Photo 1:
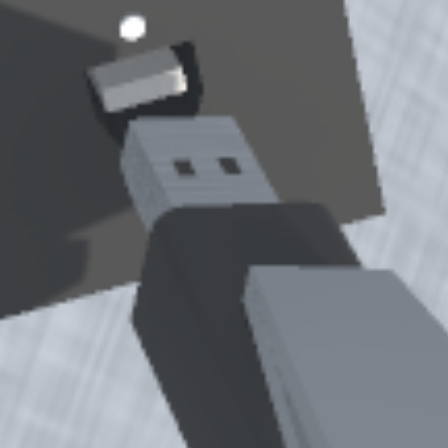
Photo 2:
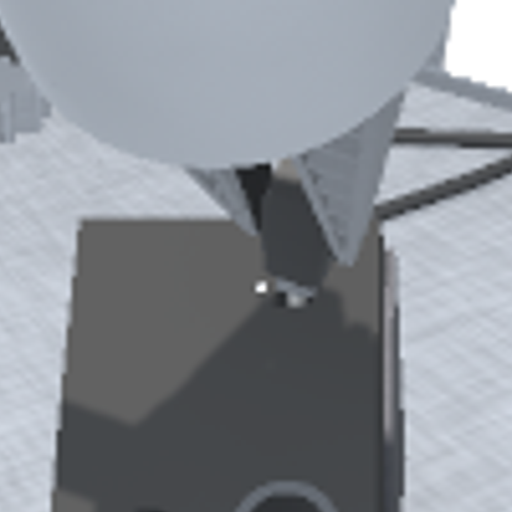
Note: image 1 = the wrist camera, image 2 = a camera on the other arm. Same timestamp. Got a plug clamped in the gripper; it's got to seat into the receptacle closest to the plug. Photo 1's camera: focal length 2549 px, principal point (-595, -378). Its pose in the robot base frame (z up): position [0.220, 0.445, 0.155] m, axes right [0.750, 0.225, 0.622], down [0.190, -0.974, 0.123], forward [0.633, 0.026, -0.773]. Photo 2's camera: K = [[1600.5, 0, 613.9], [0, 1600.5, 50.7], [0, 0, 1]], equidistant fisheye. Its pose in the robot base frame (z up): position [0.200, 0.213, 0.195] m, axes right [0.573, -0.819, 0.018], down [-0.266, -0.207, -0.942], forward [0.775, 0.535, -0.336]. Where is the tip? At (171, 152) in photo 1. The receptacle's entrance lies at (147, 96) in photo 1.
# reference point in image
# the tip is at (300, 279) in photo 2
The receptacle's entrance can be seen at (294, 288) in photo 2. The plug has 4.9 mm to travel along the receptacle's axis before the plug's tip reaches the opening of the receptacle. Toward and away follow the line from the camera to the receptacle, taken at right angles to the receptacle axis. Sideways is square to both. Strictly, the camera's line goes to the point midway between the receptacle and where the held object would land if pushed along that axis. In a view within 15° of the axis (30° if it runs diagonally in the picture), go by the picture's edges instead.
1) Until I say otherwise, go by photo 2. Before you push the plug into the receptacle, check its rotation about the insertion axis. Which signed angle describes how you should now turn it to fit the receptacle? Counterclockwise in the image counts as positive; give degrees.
+19°
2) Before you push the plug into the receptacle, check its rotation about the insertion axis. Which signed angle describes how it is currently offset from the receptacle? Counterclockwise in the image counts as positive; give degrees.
-19°
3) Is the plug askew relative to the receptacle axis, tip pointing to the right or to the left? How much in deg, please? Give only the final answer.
left, 7°
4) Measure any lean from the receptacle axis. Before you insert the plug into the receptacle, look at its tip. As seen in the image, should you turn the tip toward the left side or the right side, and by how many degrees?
The right side, 7 degrees
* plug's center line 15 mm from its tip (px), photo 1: (243, 293)
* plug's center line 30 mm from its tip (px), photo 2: (303, 213)
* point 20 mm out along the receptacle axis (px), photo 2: (282, 247)
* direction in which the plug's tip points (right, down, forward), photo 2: [-0.19, 0.53, 0.83]
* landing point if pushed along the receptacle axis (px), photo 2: (303, 289)
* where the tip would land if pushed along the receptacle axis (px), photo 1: (151, 115)
